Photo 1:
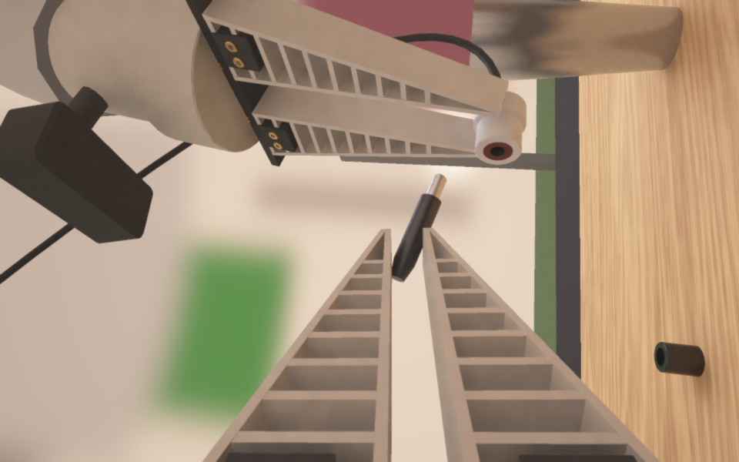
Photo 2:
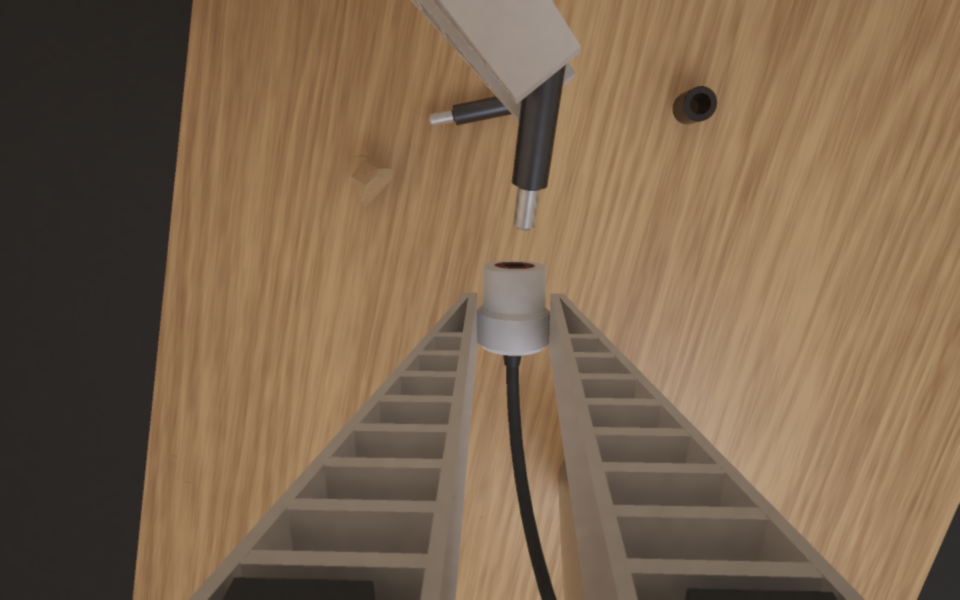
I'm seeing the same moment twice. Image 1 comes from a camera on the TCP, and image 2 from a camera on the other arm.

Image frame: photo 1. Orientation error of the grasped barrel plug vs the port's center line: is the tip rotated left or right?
Right
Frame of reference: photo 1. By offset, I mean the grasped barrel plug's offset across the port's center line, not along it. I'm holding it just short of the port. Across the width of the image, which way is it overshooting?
To the left.
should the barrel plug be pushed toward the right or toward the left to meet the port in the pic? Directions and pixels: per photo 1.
toward the right
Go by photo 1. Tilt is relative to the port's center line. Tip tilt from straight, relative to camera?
5° toward the camera.
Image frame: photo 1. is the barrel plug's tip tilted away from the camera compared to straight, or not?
no
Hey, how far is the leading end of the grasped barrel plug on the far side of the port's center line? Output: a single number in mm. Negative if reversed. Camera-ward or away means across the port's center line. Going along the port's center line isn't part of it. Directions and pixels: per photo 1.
1.2
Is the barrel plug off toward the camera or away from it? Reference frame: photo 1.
away
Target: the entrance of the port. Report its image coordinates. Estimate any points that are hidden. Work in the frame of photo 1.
(497, 151)
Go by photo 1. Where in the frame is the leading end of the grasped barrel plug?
(441, 176)
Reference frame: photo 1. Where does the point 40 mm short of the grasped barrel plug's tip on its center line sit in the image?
(402, 265)
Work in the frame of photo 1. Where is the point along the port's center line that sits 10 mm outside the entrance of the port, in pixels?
(496, 171)
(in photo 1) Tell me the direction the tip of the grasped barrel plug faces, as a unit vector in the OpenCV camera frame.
[0.40, -0.86, 0.31]
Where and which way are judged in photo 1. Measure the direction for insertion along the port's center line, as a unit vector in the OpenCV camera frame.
[0.17, -0.87, 0.46]
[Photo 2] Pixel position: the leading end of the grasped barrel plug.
(523, 227)
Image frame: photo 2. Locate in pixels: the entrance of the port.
(514, 265)
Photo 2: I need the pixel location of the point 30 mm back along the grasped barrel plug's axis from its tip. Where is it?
(541, 100)
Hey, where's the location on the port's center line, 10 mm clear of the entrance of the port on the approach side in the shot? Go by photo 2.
(515, 230)
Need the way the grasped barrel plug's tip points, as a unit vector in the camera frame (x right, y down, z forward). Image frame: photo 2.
[-0.10, 0.88, 0.47]
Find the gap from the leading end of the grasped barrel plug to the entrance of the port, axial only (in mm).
13.2 mm
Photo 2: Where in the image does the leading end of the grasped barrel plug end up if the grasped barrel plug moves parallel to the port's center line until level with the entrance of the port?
(522, 280)
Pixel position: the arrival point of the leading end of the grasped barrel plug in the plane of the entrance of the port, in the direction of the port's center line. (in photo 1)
(444, 150)
